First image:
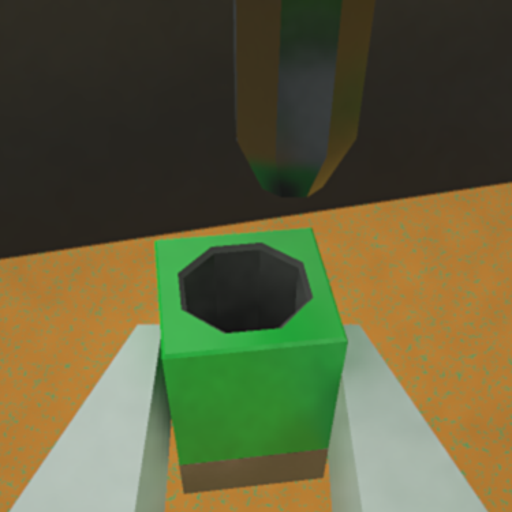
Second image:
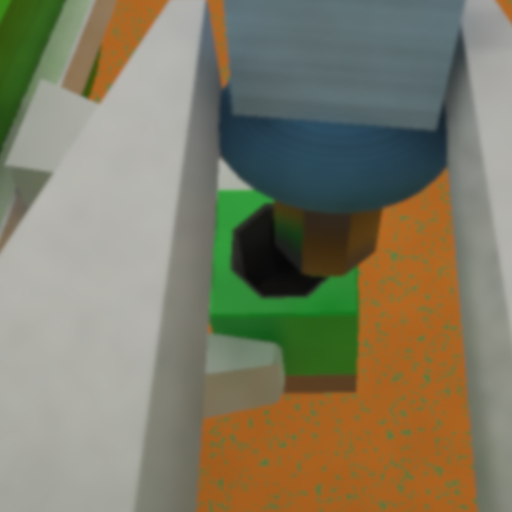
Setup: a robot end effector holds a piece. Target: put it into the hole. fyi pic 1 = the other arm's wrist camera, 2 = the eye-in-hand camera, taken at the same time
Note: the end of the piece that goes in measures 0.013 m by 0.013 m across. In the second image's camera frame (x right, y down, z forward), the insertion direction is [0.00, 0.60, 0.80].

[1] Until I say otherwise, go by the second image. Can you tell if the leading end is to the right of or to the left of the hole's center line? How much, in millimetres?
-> 5.6 mm right
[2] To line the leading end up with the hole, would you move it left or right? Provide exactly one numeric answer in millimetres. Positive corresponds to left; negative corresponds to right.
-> +5.6
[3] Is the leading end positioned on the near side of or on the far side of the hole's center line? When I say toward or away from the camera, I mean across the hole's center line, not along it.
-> near side
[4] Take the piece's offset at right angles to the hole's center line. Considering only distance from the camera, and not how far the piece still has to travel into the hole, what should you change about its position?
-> Move it farther from the camera
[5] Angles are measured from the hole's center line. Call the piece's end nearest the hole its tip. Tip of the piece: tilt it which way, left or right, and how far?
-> 3° to the right
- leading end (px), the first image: (291, 181)
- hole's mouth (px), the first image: (244, 285)
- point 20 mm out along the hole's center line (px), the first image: (243, 132)
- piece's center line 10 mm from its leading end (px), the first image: (296, 95)
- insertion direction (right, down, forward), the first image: [0.00, 0.61, 0.79]
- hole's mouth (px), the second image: (285, 248)
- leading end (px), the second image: (325, 253)
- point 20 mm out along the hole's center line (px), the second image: (277, 173)
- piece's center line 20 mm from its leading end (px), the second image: (331, 171)
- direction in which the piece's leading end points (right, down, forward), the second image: [-0.05, 0.59, 0.81]
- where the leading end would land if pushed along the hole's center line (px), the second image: (326, 287)
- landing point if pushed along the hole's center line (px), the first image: (287, 250)
